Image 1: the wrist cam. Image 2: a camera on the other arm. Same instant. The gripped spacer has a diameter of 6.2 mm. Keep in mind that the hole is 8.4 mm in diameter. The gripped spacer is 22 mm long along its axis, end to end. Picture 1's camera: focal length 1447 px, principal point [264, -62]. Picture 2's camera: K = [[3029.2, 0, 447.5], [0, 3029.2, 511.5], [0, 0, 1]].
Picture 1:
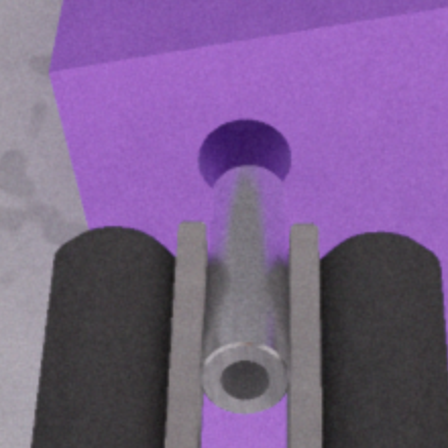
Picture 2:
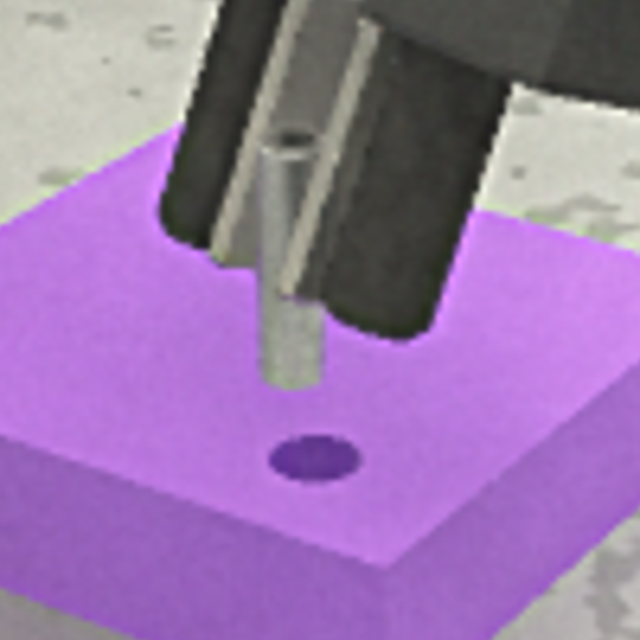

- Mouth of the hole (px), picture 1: [244, 159]
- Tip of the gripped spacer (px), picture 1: [249, 197]
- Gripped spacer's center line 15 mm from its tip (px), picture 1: [246, 312]
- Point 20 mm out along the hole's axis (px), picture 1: [252, 300]
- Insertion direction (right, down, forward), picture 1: [-0.04, -0.40, 0.91]
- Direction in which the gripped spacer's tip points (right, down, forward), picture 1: [0.00, -0.39, 0.92]
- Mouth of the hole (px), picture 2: [315, 458]
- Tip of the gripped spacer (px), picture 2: [292, 371]
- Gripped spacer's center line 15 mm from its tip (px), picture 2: [292, 218]
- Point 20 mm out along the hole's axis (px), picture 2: [311, 257]
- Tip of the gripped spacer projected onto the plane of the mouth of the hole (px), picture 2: [294, 469]
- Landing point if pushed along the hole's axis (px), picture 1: [245, 134]
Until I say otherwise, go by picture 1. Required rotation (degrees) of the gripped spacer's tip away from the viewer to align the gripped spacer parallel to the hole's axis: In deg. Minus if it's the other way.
-1
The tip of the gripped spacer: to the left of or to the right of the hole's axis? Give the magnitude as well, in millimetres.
0 mm
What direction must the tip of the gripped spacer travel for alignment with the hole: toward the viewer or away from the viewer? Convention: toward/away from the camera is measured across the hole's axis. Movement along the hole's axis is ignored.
Away
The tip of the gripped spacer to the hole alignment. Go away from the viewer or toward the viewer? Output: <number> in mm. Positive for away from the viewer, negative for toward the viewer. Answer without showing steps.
3
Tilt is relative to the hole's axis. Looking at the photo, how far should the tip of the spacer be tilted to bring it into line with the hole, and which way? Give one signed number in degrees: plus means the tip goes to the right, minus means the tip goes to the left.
-2°
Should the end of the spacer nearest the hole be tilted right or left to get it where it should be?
left
